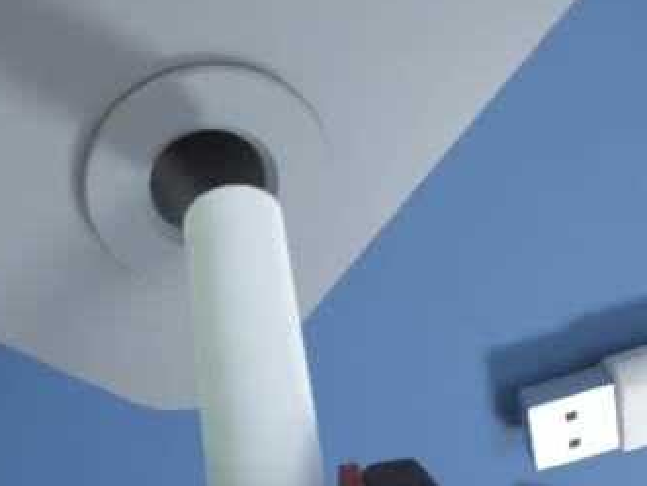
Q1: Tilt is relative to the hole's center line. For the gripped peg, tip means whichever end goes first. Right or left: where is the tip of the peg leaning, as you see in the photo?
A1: right
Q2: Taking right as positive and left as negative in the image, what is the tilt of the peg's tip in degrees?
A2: 6°
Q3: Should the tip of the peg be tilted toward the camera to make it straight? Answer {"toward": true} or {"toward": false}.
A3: {"toward": false}
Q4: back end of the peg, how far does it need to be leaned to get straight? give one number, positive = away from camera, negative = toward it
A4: -15°
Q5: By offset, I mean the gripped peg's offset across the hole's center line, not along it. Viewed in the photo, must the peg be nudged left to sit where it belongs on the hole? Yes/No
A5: Yes
